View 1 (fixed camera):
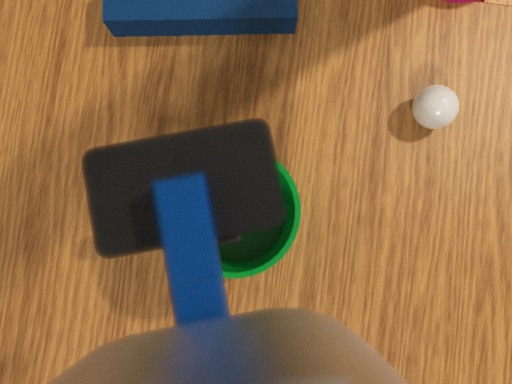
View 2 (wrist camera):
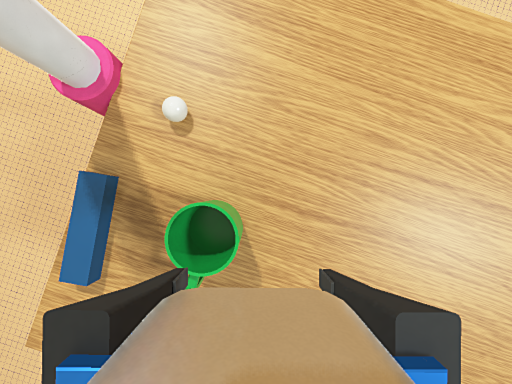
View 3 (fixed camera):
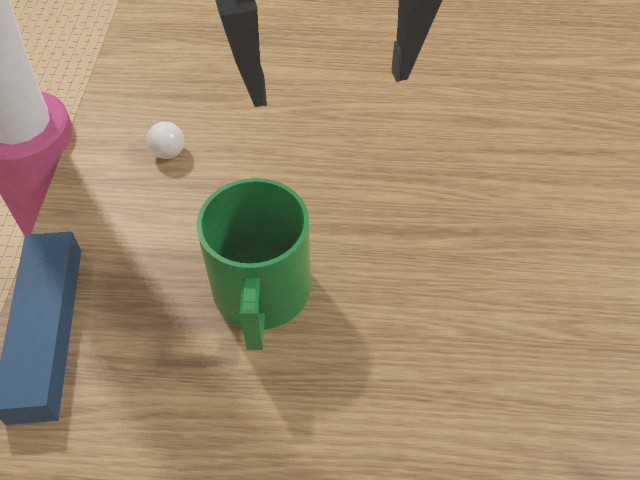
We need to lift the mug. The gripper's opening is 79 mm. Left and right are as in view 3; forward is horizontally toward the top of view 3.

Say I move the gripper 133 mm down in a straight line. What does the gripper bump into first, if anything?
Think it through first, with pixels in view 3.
Path of the gripper's tip: [330, 88] to [329, 223]
Height above the table: 200 mm to 66 mm
Nothing is in the way.
Answer: Nothing
